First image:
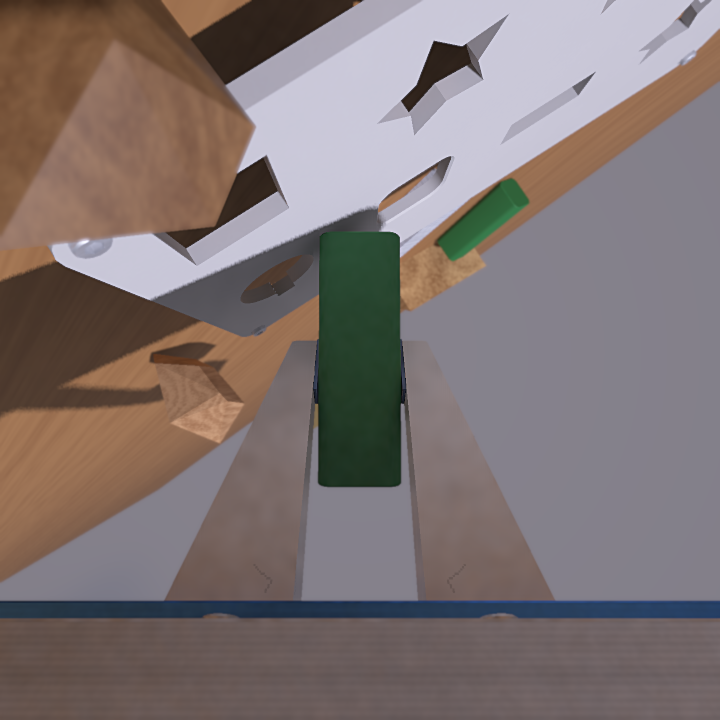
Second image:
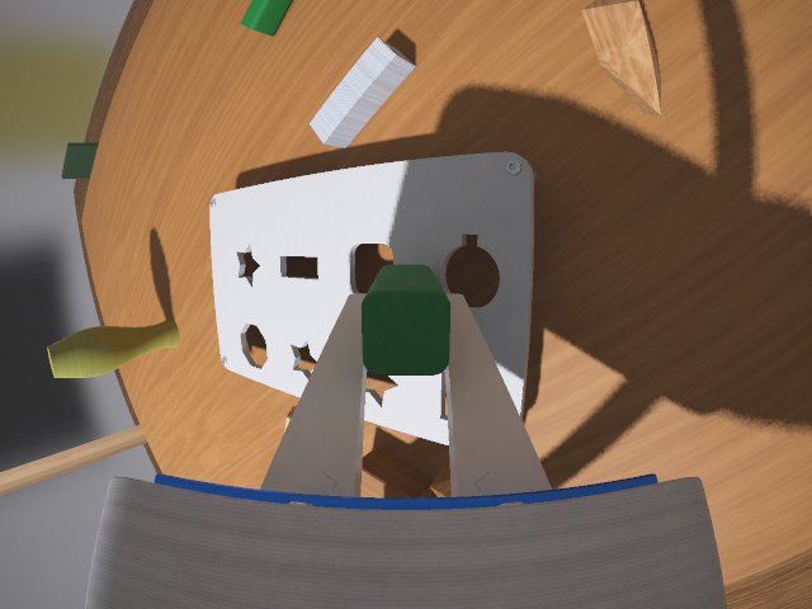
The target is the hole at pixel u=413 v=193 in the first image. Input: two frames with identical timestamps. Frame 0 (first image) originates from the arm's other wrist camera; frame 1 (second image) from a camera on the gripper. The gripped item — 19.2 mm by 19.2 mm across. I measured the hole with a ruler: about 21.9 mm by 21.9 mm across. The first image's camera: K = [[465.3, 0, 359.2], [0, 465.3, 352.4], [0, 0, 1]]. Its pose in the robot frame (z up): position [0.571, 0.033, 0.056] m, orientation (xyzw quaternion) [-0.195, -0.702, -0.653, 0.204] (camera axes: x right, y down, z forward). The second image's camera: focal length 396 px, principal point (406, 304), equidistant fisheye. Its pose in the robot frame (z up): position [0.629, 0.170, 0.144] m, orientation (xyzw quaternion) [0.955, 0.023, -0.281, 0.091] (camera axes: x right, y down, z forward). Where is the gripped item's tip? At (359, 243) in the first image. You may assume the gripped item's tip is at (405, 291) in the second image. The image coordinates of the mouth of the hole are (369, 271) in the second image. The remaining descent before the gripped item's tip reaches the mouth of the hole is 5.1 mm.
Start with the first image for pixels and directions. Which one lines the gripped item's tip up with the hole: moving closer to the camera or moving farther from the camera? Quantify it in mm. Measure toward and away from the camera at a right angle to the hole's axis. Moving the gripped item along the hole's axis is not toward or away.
Farther, 10.4 mm

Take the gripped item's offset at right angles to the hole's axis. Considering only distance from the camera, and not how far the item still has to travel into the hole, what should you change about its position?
Move it farther from the camera

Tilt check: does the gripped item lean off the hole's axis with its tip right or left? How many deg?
Right, 32 deg

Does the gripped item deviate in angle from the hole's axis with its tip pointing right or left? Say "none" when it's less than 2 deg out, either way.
Right

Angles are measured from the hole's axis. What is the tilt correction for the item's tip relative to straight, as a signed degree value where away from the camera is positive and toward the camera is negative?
-9°

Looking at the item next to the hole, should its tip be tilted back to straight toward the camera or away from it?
Its tip should be tilted back toward the camera.

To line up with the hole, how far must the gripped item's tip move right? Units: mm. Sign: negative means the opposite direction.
18.3

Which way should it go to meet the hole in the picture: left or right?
Right

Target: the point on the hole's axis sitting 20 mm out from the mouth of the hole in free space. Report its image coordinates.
(455, 255)

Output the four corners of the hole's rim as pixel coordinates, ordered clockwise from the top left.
(380, 199), (456, 151), (441, 189), (377, 229)

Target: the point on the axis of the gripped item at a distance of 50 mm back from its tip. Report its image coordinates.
(359, 445)

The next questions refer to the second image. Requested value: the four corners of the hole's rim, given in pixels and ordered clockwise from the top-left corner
(348, 243), (392, 243), (392, 300), (349, 296)

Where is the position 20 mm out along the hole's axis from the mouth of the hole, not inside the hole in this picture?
(335, 276)

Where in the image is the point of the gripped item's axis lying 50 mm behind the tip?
(405, 325)

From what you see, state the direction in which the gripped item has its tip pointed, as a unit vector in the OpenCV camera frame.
[0.00, -0.20, 0.98]

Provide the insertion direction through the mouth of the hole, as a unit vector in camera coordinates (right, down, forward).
[0.54, -0.16, 0.83]

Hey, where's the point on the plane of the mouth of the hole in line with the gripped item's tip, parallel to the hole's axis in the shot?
(413, 289)

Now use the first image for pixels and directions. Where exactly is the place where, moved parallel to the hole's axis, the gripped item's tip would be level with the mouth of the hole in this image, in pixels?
(348, 226)

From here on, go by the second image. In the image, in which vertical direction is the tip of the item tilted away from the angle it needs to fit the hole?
Up

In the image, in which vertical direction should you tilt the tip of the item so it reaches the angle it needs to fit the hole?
Down

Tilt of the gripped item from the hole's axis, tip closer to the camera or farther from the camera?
Farther

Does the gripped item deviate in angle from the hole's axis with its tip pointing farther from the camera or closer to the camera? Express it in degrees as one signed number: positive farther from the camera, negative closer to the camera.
32
